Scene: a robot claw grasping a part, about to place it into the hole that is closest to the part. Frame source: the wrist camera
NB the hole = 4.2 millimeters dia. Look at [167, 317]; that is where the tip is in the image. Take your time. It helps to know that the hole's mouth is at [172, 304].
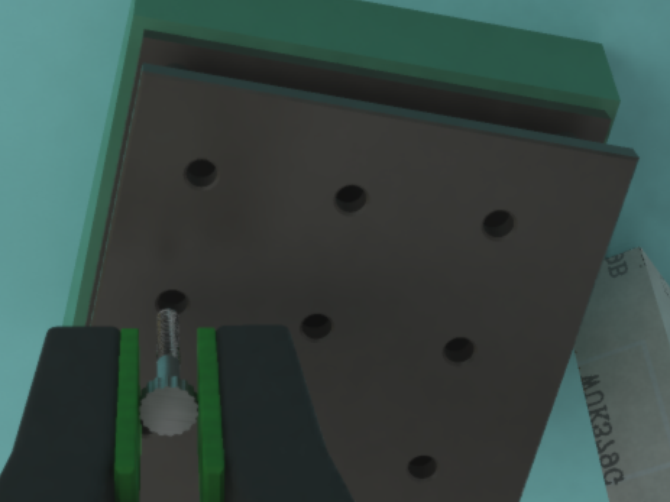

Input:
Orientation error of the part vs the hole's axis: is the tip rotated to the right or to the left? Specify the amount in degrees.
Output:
0.1 degrees left
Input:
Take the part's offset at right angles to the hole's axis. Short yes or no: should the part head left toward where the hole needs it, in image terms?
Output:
No
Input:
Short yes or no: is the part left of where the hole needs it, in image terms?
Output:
Yes
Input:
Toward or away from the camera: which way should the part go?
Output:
Away from the camera
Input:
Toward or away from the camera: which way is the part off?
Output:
Toward the camera
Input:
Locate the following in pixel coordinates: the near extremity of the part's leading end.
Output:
[167, 308]
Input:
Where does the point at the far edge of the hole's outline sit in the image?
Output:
[172, 317]
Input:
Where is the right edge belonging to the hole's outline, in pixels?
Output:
[187, 304]
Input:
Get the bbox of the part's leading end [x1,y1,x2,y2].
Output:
[156, 308, 179, 327]
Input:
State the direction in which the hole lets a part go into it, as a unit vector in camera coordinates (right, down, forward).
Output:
[0.01, -0.34, 0.94]
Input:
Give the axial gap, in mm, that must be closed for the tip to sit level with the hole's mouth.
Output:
8.5 mm
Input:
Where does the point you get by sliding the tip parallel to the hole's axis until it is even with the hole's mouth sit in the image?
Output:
[167, 282]
